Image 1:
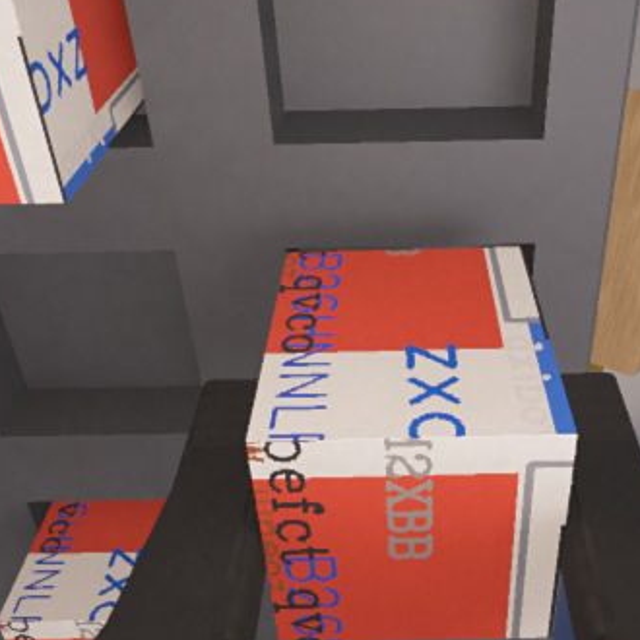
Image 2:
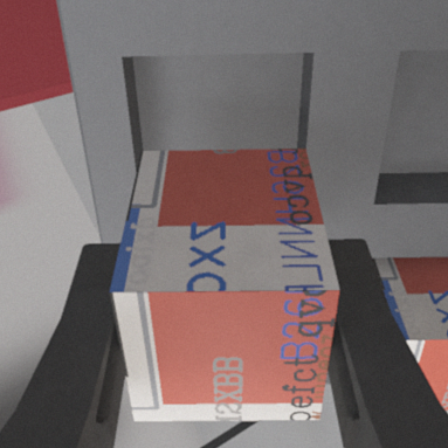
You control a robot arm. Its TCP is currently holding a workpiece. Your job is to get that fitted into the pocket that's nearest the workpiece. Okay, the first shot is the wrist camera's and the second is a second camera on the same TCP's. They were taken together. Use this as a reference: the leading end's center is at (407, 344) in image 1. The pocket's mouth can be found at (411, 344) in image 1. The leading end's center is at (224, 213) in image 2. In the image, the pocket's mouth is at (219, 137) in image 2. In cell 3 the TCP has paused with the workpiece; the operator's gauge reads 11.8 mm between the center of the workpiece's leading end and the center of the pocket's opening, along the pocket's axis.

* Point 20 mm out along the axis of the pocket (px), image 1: (414, 442)
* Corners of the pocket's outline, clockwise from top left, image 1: (285, 248), (535, 243), (520, 427), (306, 431)
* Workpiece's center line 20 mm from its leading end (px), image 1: (410, 456)
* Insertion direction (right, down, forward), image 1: [0.00, -0.54, 0.84]
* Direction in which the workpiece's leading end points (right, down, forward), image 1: [-0.01, -0.52, 0.85]
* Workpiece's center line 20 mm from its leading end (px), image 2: (225, 295)
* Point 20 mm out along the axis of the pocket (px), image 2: (220, 200)
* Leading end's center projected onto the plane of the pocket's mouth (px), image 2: (223, 177)
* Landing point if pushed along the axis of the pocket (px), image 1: (406, 292)
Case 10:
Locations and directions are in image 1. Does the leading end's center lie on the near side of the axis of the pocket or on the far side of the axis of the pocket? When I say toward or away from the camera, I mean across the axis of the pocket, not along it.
Near side
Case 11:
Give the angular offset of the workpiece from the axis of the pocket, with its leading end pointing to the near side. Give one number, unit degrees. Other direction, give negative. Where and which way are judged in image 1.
-1
